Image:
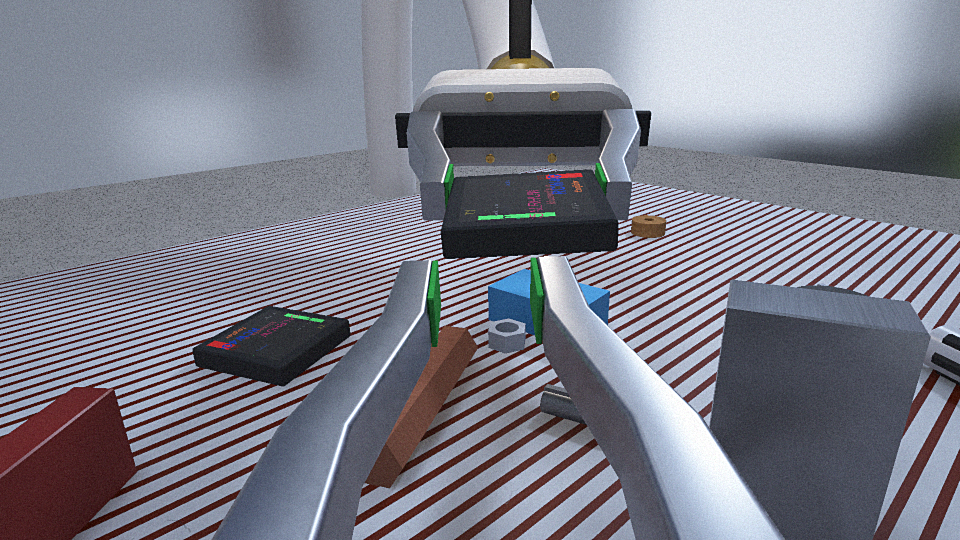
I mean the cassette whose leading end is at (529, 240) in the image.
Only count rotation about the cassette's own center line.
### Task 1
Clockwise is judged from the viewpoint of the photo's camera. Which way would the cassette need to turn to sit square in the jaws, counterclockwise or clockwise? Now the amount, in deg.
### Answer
clockwise, 2.7°

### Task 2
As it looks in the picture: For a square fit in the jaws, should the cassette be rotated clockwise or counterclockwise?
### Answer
clockwise

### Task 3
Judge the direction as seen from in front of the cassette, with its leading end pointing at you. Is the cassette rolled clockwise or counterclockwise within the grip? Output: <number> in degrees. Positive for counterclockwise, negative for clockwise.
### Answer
2.7
